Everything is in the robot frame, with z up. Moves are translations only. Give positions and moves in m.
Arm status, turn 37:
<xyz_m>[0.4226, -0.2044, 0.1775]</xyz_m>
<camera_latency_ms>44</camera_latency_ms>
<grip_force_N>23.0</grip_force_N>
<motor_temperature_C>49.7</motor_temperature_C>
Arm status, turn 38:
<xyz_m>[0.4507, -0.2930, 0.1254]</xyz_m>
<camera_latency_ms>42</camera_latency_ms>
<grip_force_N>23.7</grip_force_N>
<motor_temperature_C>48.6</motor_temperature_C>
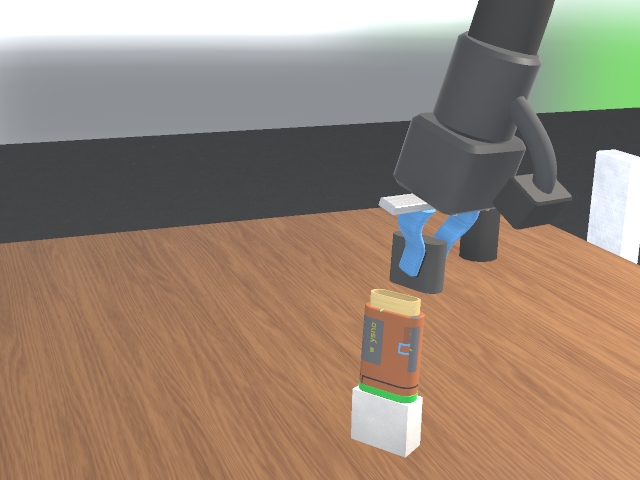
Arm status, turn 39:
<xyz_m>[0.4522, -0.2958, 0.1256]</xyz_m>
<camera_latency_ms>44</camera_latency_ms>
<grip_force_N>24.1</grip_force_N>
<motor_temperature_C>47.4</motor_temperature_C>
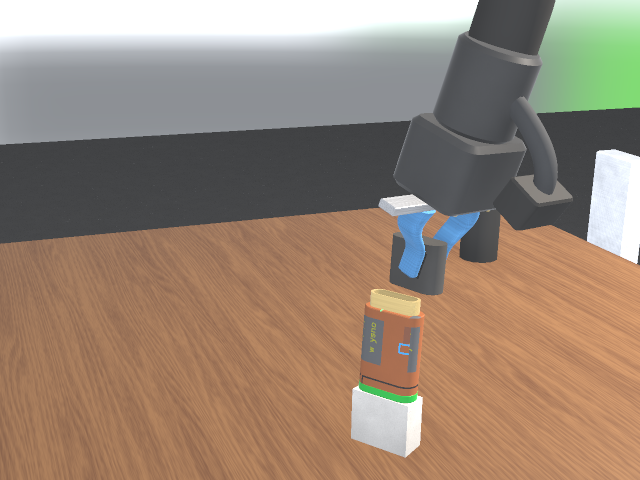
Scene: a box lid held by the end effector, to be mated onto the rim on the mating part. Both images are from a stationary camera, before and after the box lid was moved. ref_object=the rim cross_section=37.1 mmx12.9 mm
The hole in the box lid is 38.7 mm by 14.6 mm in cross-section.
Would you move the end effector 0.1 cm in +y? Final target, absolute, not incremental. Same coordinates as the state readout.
[0.4522, -0.2948, 0.1256]
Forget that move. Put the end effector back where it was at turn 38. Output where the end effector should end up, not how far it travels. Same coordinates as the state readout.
[0.4507, -0.2930, 0.1254]
